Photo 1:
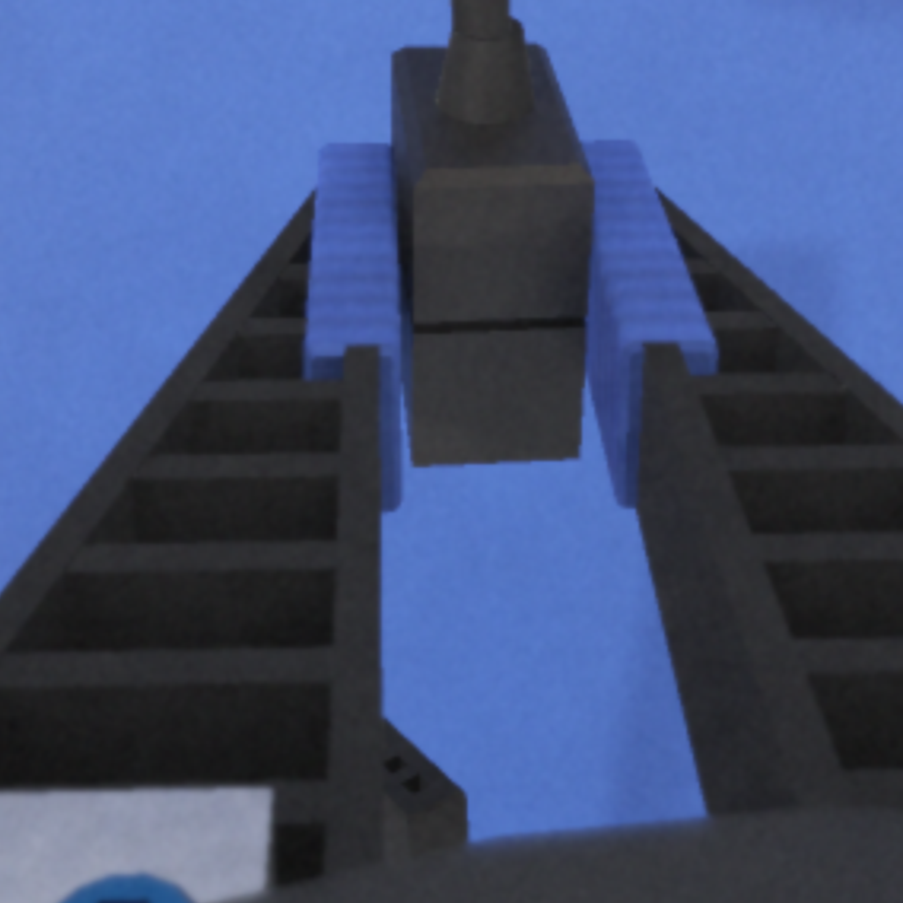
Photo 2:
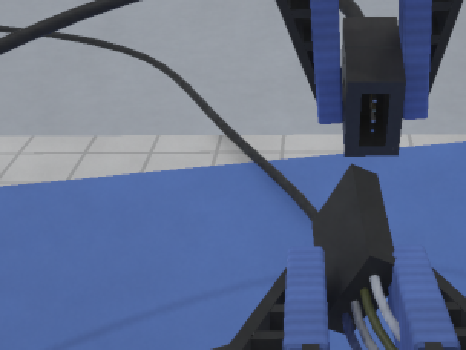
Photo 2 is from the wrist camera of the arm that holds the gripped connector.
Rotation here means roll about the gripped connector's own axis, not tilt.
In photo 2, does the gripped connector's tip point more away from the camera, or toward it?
Away
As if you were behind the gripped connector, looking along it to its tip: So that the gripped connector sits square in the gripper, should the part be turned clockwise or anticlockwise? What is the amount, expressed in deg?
Anticlockwise, 28.7 degrees
